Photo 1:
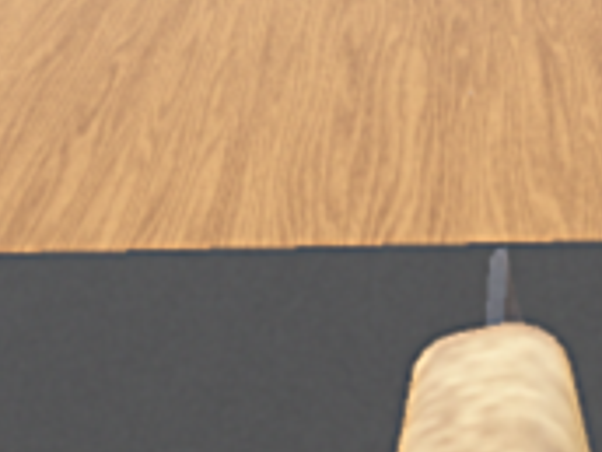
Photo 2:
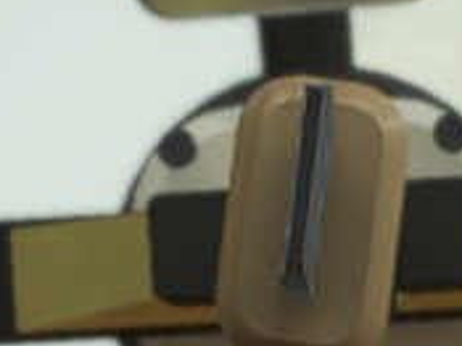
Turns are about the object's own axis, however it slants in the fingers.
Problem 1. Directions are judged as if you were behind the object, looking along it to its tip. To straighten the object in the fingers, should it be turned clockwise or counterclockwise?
clockwise

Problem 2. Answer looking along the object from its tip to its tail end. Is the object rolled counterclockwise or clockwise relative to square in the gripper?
clockwise
